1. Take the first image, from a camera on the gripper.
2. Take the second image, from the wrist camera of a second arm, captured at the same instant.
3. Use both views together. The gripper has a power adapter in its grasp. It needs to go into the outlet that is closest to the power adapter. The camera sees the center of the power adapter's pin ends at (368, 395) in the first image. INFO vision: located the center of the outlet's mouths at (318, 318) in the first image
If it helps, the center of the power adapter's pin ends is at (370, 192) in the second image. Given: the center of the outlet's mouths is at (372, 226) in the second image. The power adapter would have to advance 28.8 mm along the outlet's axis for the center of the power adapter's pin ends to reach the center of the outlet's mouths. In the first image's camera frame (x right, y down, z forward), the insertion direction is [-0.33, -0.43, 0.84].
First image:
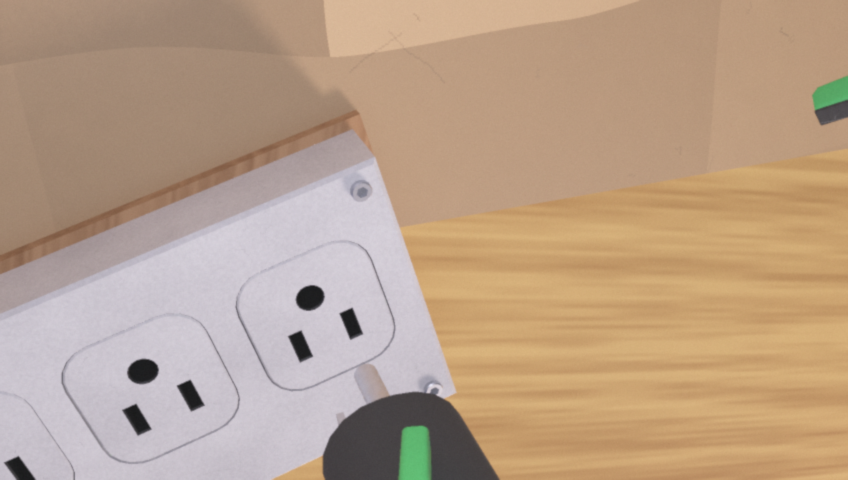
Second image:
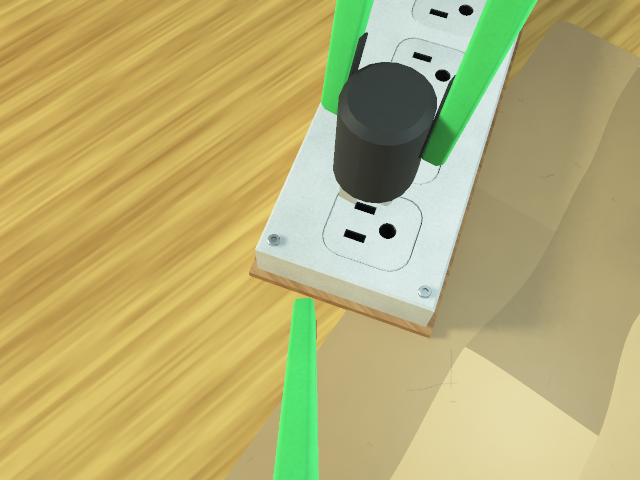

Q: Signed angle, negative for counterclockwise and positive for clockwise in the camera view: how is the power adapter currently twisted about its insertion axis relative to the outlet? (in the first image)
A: 11.3°
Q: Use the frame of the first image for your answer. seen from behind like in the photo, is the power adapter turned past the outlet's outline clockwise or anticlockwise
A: clockwise
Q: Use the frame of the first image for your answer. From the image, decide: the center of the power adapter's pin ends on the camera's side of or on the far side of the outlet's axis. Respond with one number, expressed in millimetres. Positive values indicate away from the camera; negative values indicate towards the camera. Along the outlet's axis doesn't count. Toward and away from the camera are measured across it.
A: +3
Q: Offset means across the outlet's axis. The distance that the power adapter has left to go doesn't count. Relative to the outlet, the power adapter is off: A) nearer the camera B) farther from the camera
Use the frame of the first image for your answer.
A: B
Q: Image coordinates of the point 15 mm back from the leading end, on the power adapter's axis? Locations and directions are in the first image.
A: (389, 440)
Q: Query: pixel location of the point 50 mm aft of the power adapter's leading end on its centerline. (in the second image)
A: (387, 103)
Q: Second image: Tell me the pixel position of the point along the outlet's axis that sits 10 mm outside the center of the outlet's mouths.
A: (375, 214)
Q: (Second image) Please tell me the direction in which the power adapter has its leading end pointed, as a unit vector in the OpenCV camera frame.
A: [-0.02, 0.42, 0.91]
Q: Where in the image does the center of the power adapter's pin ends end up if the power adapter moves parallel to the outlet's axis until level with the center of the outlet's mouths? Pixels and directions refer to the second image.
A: (363, 229)
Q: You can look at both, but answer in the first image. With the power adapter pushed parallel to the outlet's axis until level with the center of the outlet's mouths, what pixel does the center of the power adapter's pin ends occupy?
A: (333, 323)
